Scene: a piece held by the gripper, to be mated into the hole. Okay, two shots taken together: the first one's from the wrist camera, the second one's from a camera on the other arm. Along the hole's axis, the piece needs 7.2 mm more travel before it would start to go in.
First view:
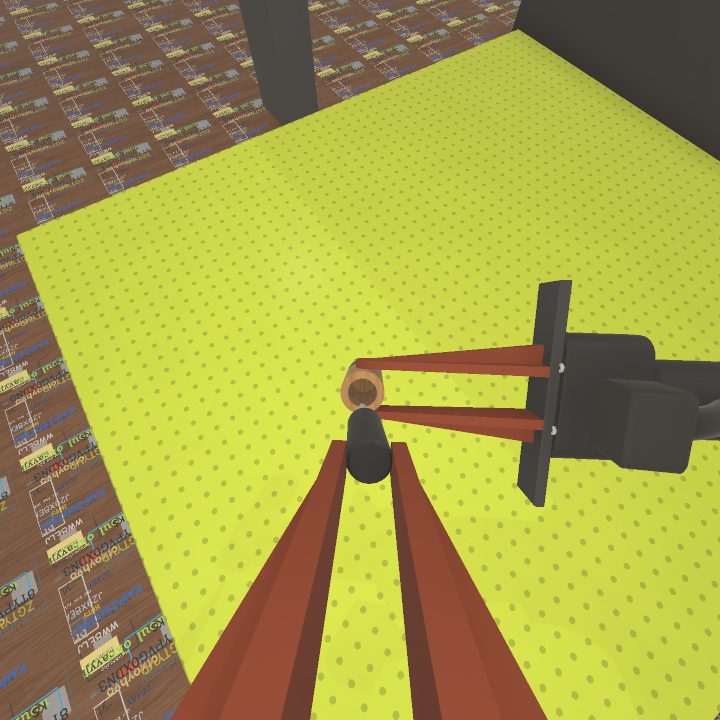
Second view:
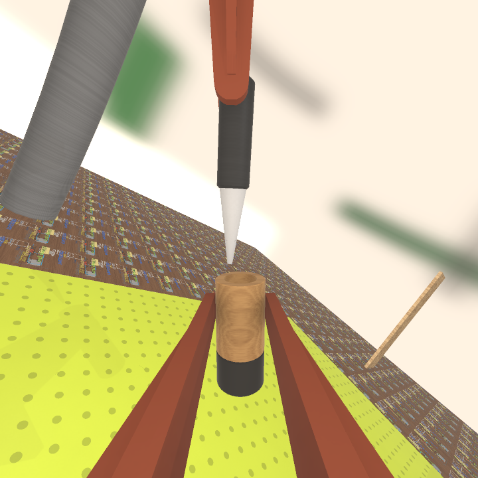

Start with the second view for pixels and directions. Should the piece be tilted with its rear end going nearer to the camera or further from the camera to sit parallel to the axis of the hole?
Further
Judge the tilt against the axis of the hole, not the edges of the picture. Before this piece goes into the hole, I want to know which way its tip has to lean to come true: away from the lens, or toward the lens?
Toward the lens
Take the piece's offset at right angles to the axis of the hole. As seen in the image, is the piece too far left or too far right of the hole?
Too far left
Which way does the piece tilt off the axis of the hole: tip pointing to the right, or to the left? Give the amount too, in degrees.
3° left
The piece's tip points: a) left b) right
a
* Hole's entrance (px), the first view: (362, 392)
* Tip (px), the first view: (361, 405)
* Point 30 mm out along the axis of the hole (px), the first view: (360, 408)
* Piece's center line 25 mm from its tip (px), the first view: (363, 418)
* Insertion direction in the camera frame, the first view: [0.03, -0.16, 0.99]
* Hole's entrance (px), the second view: (240, 278)
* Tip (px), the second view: (229, 263)
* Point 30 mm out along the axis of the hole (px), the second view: (240, 213)
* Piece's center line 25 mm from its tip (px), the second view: (232, 209)
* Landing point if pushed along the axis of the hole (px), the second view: (229, 278)
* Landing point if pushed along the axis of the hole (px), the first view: (362, 401)
